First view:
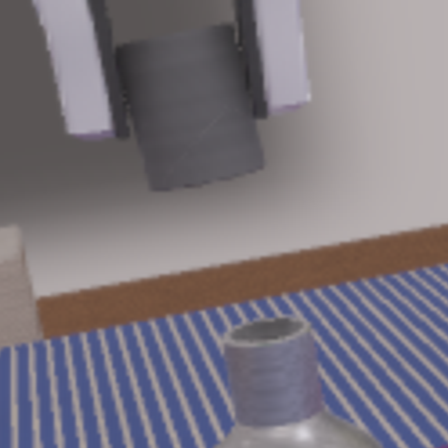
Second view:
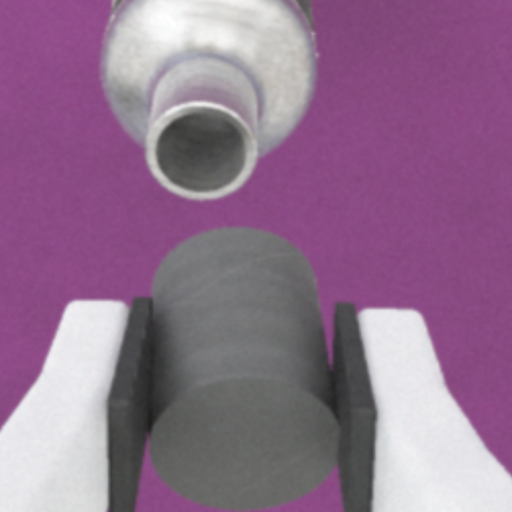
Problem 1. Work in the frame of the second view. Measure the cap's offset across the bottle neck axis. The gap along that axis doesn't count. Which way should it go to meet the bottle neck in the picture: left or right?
Left
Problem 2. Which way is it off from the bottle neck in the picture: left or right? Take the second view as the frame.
Right
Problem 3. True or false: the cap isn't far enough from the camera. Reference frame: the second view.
False
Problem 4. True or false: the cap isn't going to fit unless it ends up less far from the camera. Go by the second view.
True
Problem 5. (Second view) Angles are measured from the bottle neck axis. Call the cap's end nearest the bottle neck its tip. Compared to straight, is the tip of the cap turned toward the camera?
Yes
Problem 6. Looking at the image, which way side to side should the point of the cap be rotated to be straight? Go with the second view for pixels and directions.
Right
